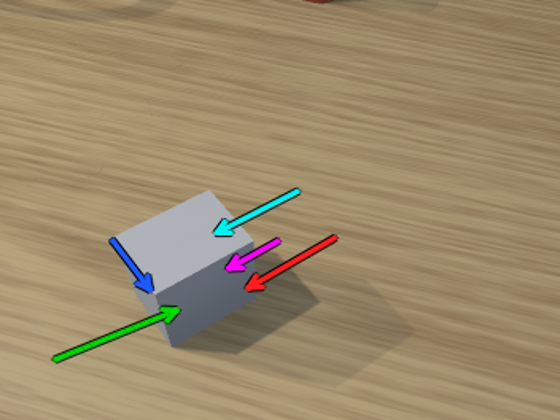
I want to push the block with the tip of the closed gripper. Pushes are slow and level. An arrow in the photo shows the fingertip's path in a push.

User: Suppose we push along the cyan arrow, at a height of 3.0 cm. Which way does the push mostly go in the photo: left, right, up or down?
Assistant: left

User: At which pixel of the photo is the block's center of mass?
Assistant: (190, 269)

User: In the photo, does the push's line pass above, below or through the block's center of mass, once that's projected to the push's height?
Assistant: Through it

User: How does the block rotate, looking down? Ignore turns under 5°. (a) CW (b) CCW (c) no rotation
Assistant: c
